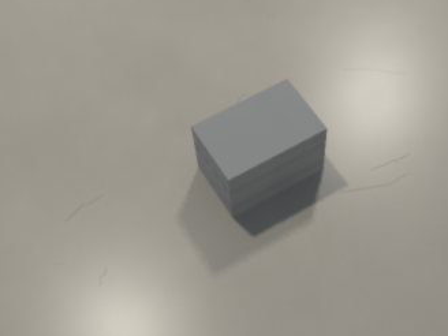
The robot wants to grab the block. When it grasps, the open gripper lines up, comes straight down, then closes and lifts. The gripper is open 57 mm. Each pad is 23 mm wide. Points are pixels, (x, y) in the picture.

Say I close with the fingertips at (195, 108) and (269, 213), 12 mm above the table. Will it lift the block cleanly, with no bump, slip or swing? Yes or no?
Yes
